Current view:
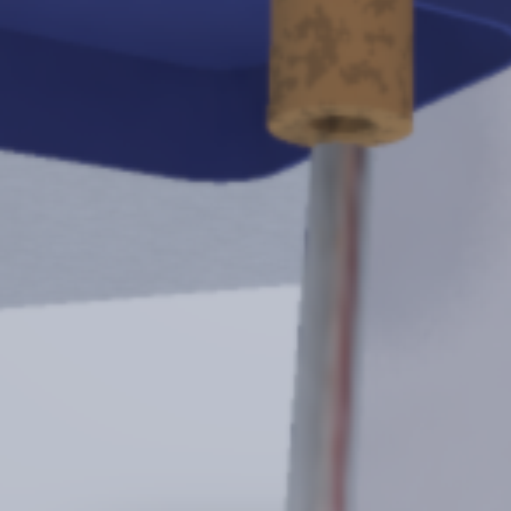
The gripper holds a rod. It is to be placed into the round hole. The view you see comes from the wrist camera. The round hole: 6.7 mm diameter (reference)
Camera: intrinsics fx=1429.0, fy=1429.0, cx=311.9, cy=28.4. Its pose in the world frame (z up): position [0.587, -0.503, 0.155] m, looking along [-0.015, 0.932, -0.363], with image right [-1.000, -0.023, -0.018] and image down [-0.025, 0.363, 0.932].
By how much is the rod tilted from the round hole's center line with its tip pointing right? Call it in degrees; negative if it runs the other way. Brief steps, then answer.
Tip at (343, 152)
30 mm back along its center line: (322, 482)
If it were straight, that would be at (340, 483)
The difference has a component of 17.5 px left
At about 11.46 px/mm, that's 17.5 / 11.46 = 1.5 mm
Its rear end leans asin(1.5 / 30) = 3° that way, so its tip points right
=> 3
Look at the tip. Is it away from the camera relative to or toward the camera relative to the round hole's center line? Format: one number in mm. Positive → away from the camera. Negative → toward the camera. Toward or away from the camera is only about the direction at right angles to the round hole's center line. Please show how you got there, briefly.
Tip at (343, 152), round hole at (340, 128)
Gap along the axis ≈ 3.6 mm
Pushed straight in, it lands at (343, 115)
Its miss has a component of 12.5 px toward the camera
Scale that way ≈ 3.11 px/mm
Offset = 12.5 / 3.11 = 4.0 mm
=> -4.0
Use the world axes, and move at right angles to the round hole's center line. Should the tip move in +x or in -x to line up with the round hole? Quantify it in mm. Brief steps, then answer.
Move right ≈ -0.3 mm, along [-1.00, -0.04, 0.00]
Move away from the camera ≈ 4.0 mm, along [-0.04, 1.00, 0.00]
x: -0.3 × -1.0 + 4.0 × -0.04 = 0.1 mm
=> 0.1 mm +x
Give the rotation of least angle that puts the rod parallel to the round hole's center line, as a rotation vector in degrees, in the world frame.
[0, -3, 0]
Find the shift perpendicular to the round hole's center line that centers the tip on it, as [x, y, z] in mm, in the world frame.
[0.1, 4.0, 0.0]
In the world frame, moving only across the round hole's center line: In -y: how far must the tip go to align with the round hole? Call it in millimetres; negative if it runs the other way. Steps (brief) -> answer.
Move right ≈ -0.3 mm, along [-1.00, -0.04, 0.00]
Move away from the camera ≈ 4.0 mm, along [-0.04, 1.00, 0.00]
y: -0.3 × -0.04 + 4.0 × 1.0 = 4.0 mm
=> -4.0
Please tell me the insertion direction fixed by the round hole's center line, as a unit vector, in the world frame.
[0.00, 0.00, -1.00]
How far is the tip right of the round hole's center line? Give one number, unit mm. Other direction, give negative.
0.3
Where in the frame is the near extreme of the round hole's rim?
(340, 117)
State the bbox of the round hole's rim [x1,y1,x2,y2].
[307, 117, 374, 137]
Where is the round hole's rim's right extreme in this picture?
(374, 128)
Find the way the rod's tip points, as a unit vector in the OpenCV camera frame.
[0.07, -0.93, 0.36]
